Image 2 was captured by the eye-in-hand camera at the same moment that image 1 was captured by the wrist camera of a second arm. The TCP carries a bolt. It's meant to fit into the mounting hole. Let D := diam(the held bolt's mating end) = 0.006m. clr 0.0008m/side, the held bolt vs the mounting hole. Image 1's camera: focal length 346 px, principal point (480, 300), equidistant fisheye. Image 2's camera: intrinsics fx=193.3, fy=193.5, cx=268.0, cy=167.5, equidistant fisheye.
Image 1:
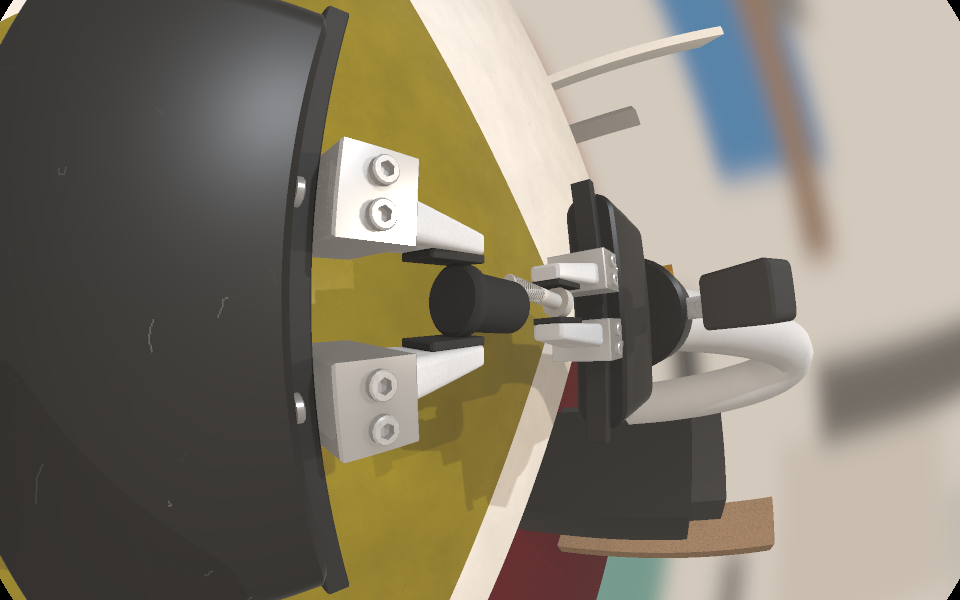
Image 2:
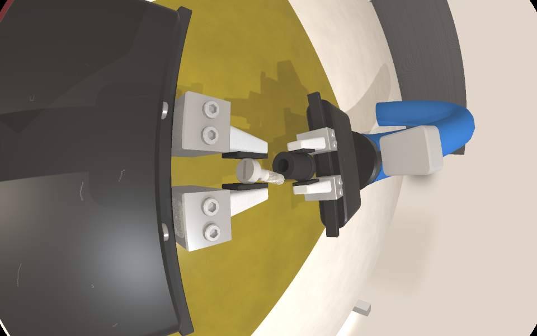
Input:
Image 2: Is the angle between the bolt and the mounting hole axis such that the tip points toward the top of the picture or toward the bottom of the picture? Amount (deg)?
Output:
8° down

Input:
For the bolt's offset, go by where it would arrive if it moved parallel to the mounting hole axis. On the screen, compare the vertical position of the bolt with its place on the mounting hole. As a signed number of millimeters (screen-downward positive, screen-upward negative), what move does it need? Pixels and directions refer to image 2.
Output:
-7.8 mm

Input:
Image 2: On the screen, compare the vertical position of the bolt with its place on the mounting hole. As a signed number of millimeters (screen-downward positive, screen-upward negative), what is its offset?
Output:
+7.8 mm

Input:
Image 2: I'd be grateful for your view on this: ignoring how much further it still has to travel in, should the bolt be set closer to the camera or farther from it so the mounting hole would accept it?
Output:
closer

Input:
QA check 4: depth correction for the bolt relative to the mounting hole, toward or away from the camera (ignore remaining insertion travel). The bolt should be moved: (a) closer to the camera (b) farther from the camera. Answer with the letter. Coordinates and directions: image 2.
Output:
a

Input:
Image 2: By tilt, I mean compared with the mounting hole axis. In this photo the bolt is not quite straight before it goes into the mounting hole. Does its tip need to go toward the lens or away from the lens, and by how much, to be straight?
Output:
Toward the lens, 5°

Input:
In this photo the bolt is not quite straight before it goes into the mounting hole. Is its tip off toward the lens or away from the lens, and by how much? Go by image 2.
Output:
Away from the lens, 5°
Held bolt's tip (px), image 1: (507, 282)
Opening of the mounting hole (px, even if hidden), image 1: (508, 307)
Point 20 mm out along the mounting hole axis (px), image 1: (543, 312)
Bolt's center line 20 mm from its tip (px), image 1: (545, 298)
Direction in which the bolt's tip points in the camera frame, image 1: [-0.72, -0.23, -0.65]
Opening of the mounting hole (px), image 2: (283, 165)
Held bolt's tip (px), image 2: (279, 179)
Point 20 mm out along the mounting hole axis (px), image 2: (258, 163)
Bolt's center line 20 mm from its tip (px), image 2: (258, 173)
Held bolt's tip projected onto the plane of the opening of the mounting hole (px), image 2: (281, 179)
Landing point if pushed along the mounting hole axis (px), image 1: (505, 282)

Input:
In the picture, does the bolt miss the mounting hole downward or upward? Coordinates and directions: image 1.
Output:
It misses upward in the picture.

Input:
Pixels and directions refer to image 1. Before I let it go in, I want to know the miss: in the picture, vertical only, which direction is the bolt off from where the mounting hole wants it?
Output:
Up
